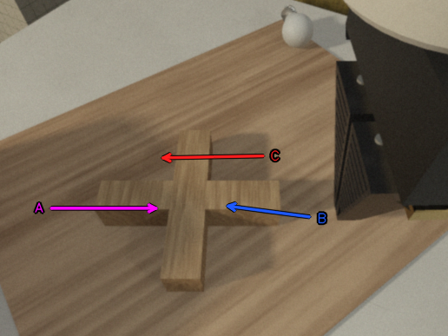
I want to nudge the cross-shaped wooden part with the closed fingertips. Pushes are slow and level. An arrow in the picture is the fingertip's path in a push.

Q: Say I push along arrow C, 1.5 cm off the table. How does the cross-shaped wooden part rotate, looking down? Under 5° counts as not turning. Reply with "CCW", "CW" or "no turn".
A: CCW
